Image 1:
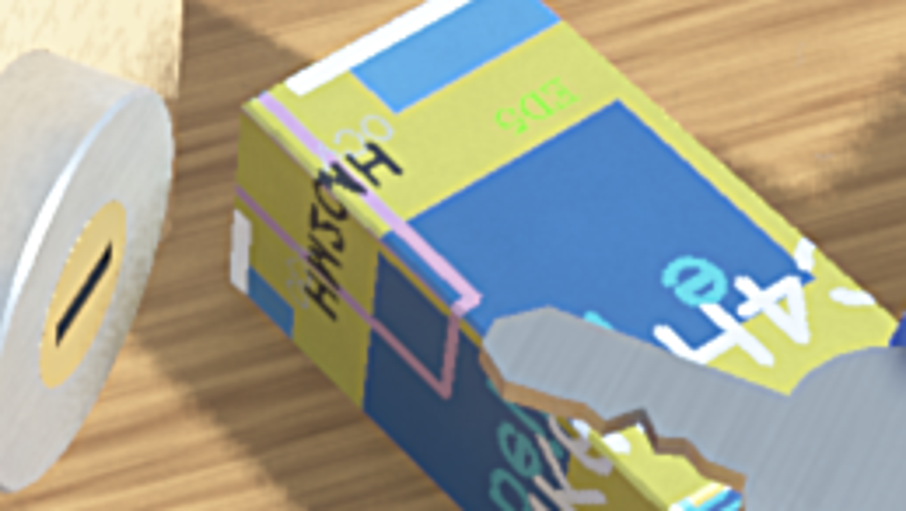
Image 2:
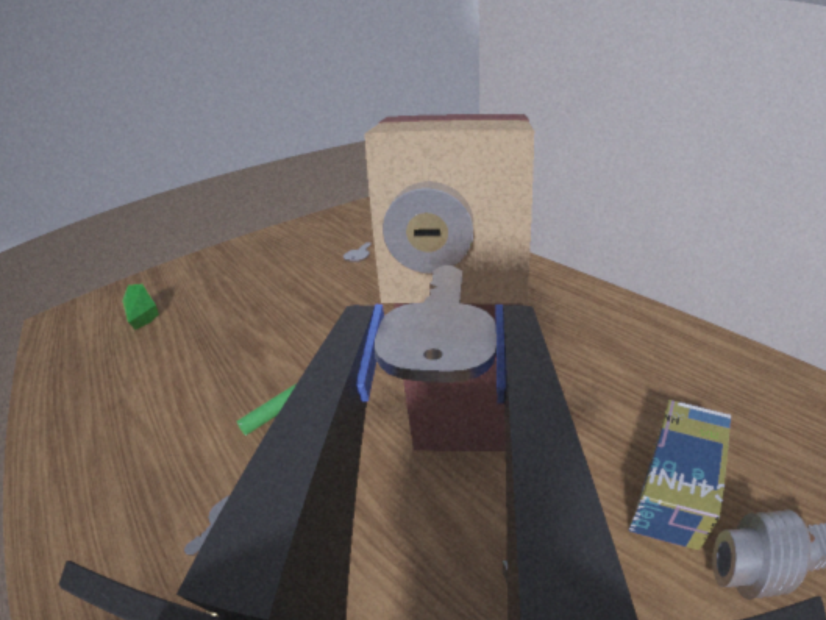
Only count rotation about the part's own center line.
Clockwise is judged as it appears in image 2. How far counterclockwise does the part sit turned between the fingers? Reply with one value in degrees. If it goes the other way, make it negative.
-2
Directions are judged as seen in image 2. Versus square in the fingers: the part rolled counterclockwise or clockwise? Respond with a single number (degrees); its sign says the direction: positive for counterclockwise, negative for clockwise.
-2
